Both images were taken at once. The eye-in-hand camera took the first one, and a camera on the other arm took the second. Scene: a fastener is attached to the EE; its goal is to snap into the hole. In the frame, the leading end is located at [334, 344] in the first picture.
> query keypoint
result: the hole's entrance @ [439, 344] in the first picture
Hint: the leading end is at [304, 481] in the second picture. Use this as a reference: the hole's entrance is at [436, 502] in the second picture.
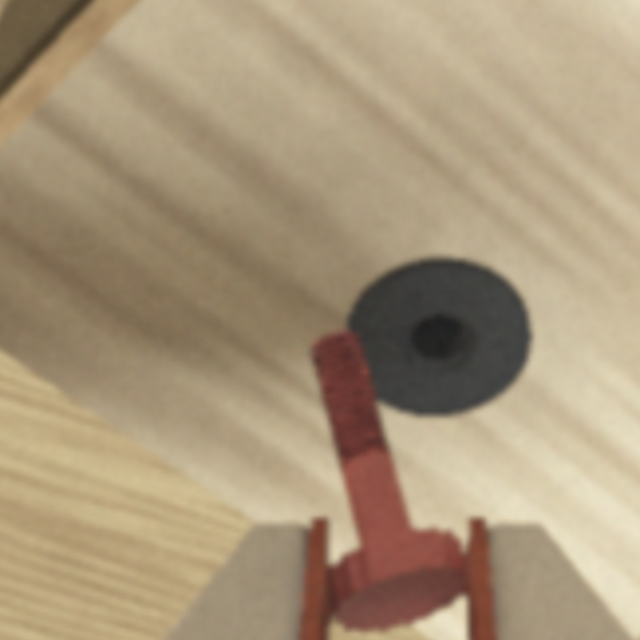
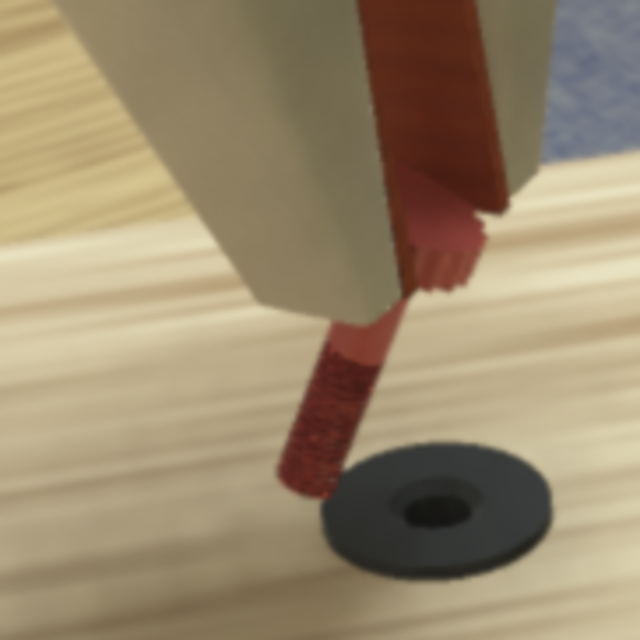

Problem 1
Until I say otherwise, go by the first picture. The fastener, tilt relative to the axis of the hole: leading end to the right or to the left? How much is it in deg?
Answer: left, 11°
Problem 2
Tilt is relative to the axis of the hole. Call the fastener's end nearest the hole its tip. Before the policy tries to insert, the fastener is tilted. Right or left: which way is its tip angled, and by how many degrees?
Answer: Left, 11 degrees
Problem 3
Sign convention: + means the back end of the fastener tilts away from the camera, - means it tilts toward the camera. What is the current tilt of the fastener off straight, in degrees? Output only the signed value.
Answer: +22
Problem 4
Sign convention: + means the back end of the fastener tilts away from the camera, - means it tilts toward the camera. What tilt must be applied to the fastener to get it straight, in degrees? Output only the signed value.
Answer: -22
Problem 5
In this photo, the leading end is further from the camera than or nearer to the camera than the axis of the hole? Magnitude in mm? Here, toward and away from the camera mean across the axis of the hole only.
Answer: nearer, 4.4 mm
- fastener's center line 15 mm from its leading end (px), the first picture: [385, 531]
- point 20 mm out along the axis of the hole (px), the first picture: [461, 530]
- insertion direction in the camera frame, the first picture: [-0.05, -0.47, 0.88]
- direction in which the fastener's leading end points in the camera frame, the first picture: [-0.26, -0.73, 0.63]
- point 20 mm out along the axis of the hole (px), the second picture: [410, 214]
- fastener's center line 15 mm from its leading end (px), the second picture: [383, 276]
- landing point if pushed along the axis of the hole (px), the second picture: [312, 549]
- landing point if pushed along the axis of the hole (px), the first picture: [333, 305]
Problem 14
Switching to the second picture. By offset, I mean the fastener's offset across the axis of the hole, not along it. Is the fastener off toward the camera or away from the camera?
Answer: toward the camera
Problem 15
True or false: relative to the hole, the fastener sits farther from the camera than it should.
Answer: False
